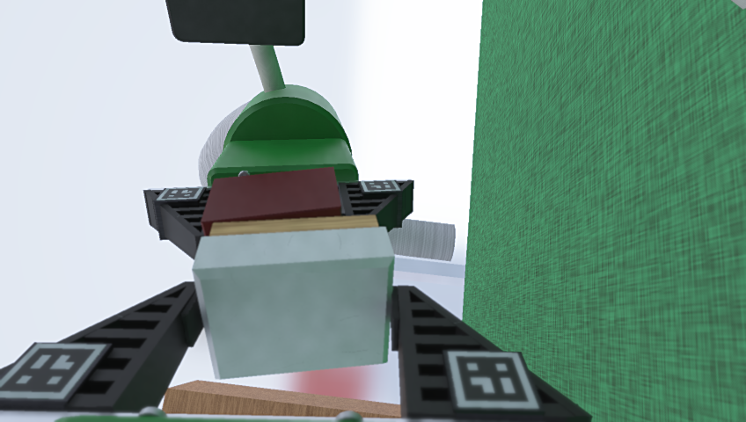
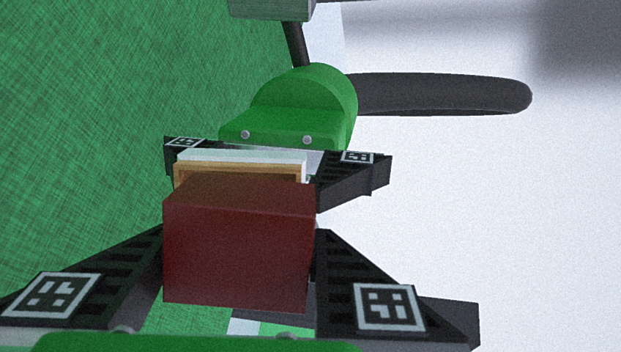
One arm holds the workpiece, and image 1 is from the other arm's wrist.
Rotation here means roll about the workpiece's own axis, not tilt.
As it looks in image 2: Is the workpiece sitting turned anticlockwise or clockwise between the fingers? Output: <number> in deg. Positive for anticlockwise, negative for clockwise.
-4

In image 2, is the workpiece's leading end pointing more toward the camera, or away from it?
Away

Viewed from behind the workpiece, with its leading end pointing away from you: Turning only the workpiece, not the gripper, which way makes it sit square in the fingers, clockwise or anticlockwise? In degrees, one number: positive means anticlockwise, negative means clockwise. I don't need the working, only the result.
4
